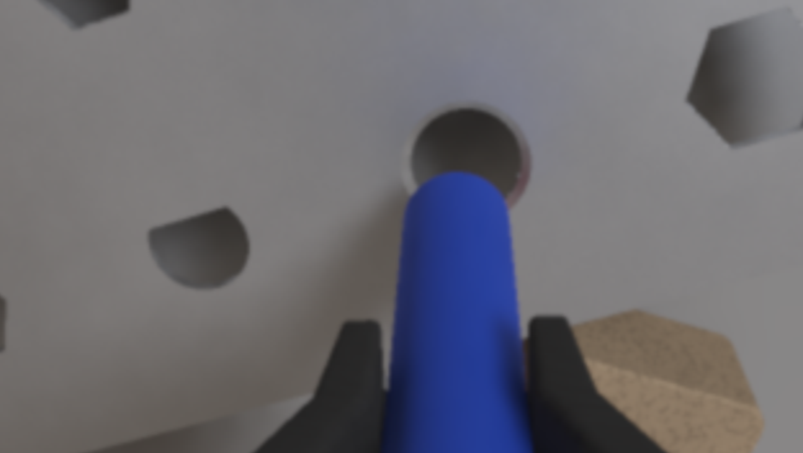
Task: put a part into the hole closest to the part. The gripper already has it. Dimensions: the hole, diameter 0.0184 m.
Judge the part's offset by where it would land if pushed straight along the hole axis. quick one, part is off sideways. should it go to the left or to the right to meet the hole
to the right
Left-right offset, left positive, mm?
1.7 mm
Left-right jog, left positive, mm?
-1.7 mm
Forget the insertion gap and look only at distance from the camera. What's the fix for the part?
Move it toward the camera.
